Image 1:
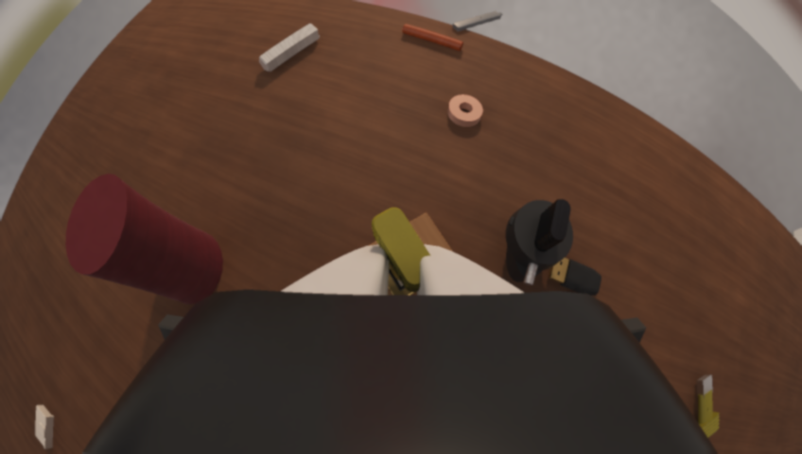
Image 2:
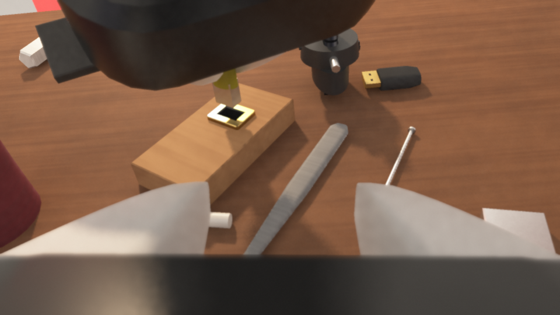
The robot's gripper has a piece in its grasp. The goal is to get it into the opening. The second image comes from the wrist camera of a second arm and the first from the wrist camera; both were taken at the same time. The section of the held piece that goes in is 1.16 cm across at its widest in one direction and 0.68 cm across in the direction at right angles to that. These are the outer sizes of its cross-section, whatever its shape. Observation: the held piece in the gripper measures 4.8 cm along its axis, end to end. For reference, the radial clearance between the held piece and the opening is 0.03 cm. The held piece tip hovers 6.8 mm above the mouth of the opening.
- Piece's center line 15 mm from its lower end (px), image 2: (224, 77)
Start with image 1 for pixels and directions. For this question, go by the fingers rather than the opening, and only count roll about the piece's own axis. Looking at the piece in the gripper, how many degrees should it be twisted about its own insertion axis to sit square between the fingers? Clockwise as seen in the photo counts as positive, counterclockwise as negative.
31.9°
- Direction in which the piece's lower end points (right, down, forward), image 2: [0.08, 0.75, 0.66]
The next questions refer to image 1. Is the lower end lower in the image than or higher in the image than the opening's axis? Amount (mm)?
Higher, 0.1 mm
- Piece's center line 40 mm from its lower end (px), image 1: (403, 251)
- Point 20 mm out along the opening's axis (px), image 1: (401, 266)
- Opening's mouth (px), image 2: (230, 113)
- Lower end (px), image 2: (228, 102)
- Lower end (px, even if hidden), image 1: (400, 272)
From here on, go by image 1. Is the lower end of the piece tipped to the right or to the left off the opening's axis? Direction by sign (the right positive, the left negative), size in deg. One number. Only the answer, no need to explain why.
-0.2
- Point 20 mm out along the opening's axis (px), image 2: (224, 80)
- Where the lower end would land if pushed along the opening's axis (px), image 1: (400, 274)
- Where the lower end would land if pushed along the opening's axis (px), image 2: (230, 112)
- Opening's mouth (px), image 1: (400, 274)
